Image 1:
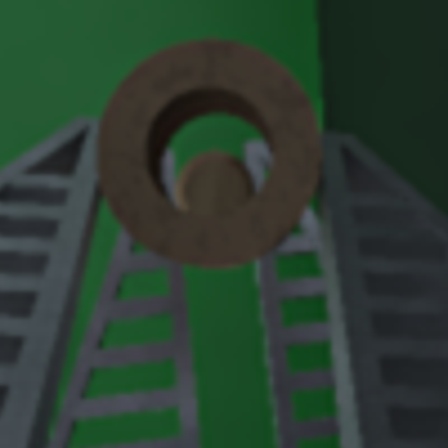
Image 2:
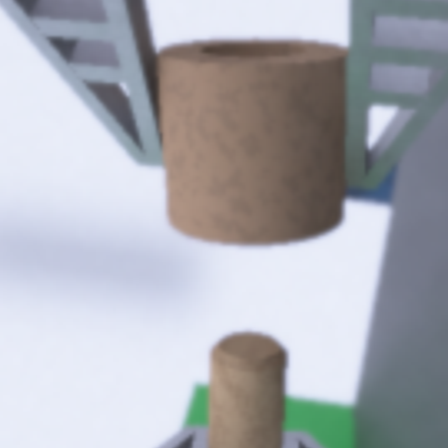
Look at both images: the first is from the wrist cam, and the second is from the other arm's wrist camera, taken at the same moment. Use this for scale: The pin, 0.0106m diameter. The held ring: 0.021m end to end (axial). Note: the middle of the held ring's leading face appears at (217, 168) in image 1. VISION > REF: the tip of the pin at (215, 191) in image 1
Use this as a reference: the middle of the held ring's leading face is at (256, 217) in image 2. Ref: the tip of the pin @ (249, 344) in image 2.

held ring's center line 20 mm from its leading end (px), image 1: (208, 150)
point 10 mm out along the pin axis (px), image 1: (216, 185)
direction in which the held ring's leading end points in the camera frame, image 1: [0.00, 0.26, 0.96]
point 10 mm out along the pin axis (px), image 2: (252, 276)
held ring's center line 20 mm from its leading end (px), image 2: (254, 54)
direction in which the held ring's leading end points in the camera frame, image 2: [0.00, 0.91, 0.41]
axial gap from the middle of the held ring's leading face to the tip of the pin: 17.5 mm
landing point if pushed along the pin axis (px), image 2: (251, 339)
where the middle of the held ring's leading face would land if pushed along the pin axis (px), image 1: (215, 179)
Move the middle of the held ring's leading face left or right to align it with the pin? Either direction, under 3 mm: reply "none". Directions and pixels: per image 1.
none
